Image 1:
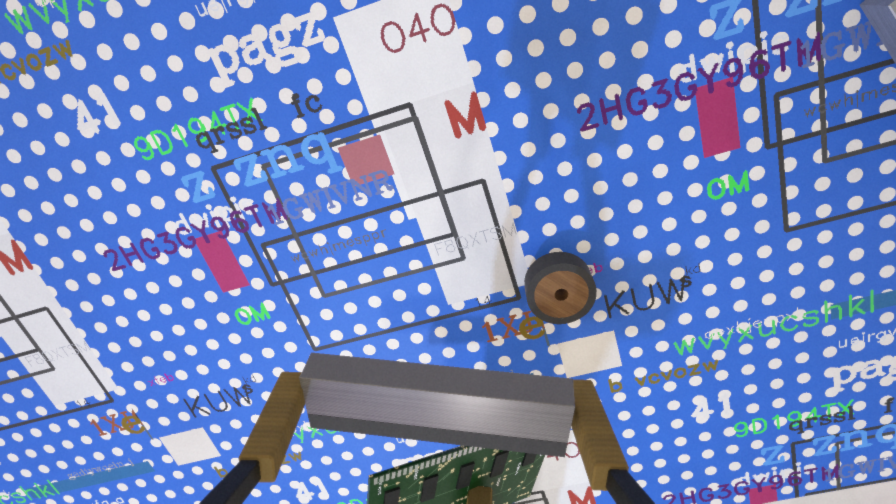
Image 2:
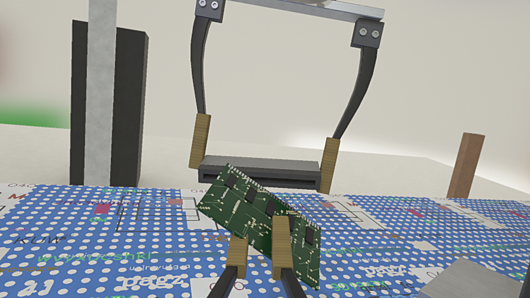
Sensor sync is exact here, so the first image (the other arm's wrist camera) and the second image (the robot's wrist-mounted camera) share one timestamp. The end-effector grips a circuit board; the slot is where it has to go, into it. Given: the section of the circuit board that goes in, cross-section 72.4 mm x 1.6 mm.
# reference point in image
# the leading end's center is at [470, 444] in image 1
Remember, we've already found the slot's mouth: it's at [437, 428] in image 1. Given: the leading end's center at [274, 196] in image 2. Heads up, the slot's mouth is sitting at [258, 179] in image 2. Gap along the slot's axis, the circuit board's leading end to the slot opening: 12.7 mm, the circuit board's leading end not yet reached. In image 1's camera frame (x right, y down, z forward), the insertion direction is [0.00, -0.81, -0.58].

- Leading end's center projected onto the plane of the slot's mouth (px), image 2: [274, 186]
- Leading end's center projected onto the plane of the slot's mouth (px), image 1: [471, 420]

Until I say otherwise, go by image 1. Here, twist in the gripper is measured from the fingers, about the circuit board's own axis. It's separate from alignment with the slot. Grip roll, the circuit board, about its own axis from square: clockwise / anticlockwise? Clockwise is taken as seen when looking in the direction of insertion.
Clockwise
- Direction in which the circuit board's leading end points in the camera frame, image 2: [0.18, -0.35, 0.92]
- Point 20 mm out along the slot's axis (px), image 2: [256, 194]

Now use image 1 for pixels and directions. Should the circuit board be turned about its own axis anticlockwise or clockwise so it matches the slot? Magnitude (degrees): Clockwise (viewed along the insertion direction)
Anticlockwise, 32 degrees

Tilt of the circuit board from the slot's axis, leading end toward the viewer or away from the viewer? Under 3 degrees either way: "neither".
neither
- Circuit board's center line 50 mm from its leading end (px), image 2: [258, 245]

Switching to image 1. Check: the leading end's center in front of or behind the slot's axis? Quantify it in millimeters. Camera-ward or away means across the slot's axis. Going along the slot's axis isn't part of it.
Behind, 3.3 mm

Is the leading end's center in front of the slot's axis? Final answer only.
No
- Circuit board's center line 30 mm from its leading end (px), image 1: [459, 492]
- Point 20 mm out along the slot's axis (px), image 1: [437, 464]

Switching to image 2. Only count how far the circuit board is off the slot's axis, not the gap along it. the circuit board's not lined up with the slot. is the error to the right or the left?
to the right

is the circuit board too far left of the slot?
no
